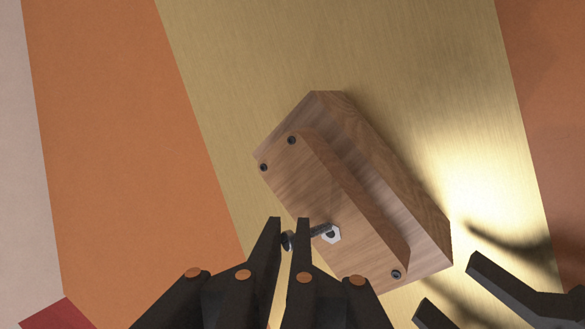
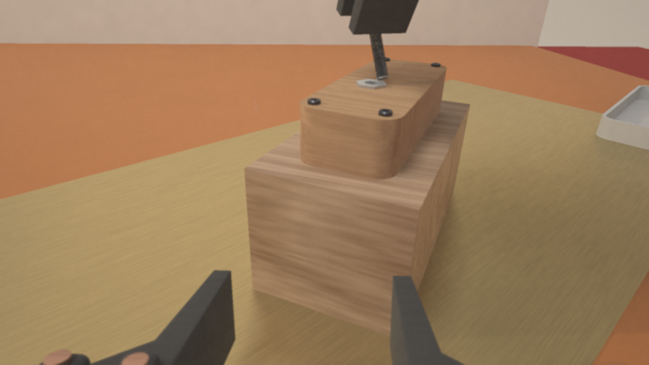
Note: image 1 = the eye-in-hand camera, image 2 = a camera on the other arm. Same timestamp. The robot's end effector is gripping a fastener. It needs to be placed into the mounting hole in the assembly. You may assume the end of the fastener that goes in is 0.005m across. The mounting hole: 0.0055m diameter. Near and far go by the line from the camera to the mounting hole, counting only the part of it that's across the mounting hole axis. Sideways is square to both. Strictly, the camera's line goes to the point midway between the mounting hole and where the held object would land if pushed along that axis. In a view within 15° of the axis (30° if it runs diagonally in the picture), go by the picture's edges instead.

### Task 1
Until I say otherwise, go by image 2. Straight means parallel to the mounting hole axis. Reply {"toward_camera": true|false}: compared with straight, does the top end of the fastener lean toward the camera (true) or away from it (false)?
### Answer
{"toward_camera": false}
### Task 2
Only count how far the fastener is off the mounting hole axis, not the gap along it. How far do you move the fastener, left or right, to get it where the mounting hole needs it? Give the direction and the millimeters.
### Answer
4 mm left
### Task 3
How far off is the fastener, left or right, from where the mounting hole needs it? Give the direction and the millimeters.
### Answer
4 mm right
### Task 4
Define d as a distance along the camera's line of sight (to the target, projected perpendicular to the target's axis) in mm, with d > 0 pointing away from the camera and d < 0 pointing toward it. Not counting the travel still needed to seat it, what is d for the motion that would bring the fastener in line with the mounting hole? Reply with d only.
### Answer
-2
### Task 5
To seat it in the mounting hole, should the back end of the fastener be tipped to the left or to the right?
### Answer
right
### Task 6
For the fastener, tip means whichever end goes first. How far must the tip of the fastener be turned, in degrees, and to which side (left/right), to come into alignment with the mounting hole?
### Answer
14 degrees, left
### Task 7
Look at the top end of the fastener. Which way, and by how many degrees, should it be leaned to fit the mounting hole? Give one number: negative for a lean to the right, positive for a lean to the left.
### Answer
-14°
